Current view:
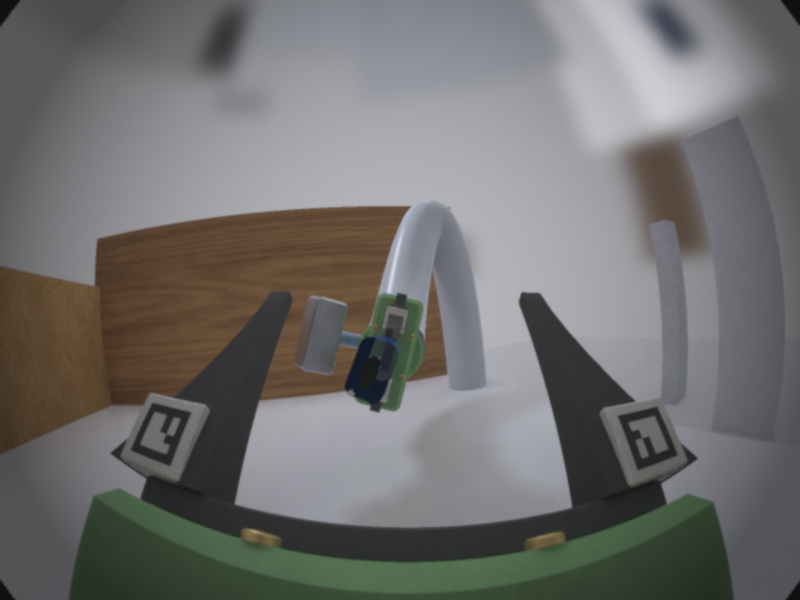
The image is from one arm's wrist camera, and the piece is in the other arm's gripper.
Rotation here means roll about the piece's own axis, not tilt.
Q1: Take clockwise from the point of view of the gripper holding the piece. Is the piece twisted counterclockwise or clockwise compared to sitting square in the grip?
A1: counterclockwise

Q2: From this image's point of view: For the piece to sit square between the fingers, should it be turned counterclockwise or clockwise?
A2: counterclockwise

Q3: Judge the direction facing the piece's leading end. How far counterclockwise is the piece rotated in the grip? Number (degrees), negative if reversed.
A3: -7

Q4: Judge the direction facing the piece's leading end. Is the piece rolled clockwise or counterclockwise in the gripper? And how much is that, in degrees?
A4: clockwise, 7°
